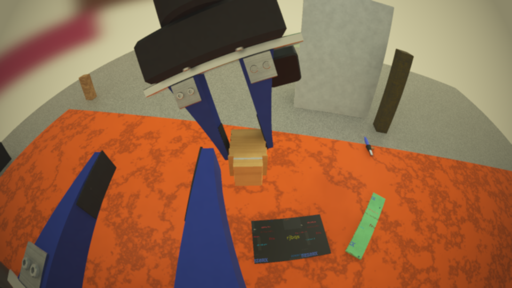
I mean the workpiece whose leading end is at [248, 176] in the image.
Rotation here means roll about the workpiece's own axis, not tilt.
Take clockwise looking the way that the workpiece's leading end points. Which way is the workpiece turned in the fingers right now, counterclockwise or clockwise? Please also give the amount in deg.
Counterclockwise, 18 degrees
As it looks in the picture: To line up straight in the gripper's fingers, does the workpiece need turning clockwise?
No
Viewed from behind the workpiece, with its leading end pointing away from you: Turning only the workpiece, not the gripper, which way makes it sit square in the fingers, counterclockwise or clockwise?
Clockwise
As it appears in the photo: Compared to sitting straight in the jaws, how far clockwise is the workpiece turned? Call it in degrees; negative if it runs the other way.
18
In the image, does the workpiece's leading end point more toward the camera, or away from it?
Toward
